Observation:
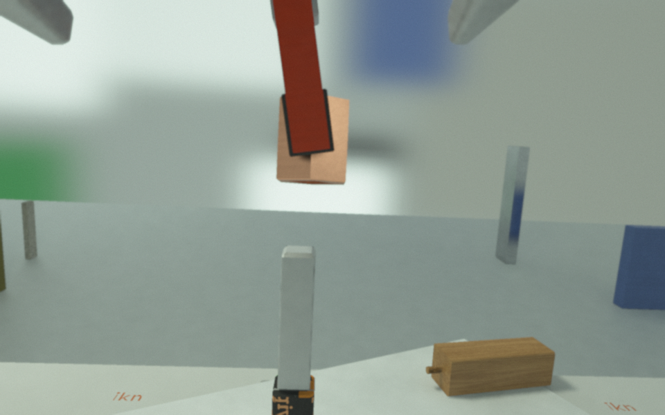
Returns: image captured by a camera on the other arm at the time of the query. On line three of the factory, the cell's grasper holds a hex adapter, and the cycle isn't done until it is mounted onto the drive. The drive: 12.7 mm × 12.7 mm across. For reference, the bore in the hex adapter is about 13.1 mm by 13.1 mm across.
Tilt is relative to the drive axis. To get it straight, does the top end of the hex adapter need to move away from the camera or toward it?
Toward

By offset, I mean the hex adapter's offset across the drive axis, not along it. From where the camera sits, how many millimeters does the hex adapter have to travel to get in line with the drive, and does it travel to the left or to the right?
3.6 mm, to the left

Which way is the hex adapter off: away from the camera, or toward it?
away

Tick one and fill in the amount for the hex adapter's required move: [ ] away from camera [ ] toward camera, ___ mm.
Toward camera, 3.8 mm
